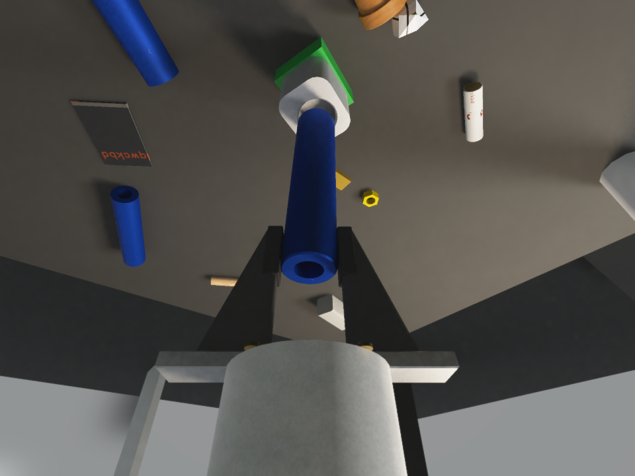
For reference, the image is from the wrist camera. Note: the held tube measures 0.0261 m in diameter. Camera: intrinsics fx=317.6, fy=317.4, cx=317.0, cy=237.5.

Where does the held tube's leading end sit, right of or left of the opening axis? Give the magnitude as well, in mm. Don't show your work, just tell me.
left, 0.8 mm

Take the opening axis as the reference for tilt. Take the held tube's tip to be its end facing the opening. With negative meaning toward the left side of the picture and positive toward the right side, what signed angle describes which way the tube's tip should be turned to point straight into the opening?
-2°

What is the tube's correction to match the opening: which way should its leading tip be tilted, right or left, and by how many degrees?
Left, 2 degrees

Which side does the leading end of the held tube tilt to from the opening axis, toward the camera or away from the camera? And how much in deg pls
toward, 1°

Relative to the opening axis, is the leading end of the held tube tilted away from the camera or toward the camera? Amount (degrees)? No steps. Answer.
toward, 1°

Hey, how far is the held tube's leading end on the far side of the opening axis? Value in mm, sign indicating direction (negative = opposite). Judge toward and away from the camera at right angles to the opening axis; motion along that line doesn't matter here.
1.0
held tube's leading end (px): [316, 126]
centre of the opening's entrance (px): [317, 117]
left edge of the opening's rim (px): [298, 118]
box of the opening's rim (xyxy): [298, 99, 335, 134]
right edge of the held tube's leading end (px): [334, 126]
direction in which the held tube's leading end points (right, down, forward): [0.03, -0.77, 0.64]
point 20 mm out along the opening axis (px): [317, 133]
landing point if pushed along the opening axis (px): [316, 119]
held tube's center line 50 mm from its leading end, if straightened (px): [316, 170]
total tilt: 2°
